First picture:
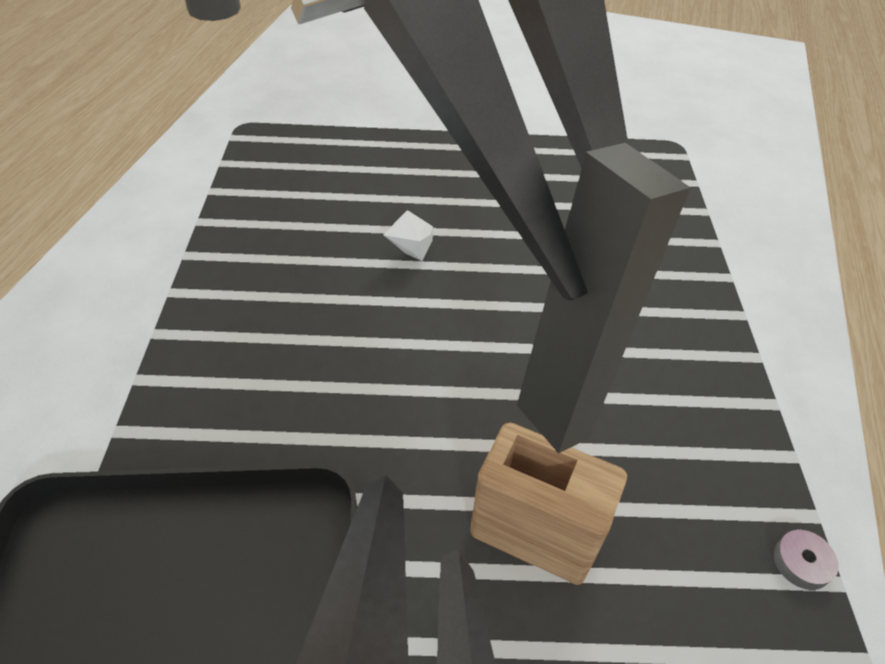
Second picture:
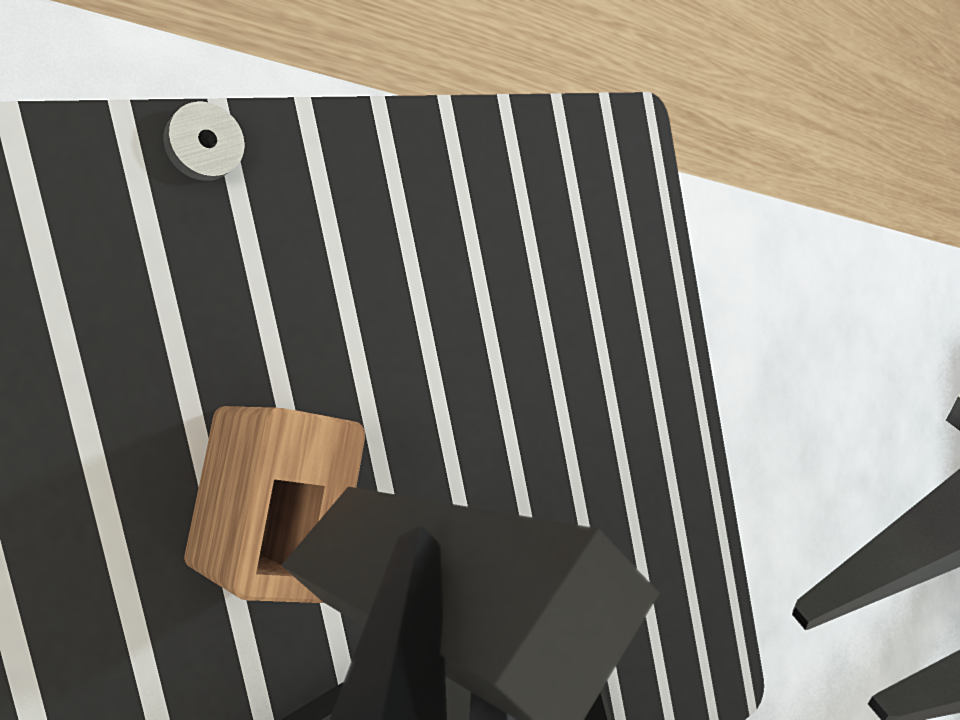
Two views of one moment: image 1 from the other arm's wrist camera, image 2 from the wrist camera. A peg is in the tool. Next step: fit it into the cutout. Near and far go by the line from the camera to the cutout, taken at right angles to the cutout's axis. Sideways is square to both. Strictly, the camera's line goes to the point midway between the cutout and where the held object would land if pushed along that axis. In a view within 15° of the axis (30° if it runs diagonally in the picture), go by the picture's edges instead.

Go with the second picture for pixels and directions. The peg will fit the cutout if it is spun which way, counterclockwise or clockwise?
counterclockwise

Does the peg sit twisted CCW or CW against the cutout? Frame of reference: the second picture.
It sits twisted 33° CW.

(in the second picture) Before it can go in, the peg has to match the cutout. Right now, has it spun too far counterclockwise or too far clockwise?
clockwise

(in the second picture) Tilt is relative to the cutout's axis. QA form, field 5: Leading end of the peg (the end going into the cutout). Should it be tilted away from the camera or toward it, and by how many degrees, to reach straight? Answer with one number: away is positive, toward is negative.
-7°

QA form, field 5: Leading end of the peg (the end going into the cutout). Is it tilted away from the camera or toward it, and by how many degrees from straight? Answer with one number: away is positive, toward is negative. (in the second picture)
7°

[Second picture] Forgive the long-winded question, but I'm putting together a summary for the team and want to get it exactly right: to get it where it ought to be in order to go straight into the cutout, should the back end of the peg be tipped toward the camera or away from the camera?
Away
